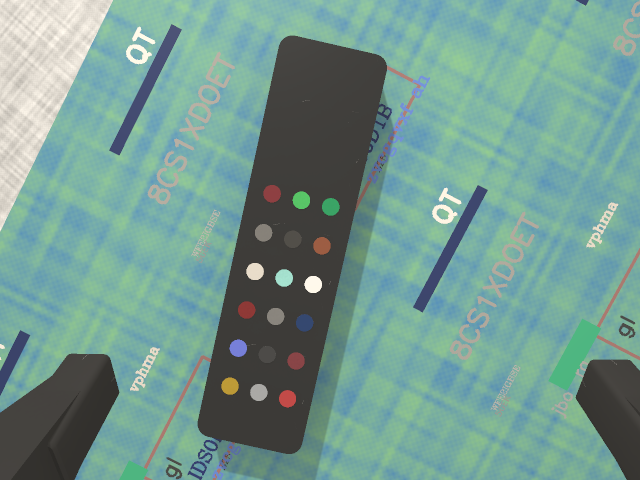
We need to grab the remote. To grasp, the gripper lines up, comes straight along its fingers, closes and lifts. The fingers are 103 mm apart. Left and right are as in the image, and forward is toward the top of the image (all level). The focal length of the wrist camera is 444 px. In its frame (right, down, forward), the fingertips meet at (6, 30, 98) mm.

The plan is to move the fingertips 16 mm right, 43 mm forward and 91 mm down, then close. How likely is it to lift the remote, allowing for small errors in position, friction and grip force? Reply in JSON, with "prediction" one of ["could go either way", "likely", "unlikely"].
{"prediction": "could go either way"}

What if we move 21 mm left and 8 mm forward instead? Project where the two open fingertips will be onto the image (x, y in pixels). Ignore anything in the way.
(20, 339) and (487, 344)

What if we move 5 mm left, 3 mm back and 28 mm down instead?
(142, 352) and (505, 356)

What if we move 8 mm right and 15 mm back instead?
(152, 438) and (614, 443)

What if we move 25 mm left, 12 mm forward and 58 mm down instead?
(120, 282) and (413, 285)

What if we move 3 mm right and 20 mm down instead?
(163, 347) and (548, 352)

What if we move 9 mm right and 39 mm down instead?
(202, 330) and (535, 334)

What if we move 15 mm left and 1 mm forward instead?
(48, 368) and (514, 373)
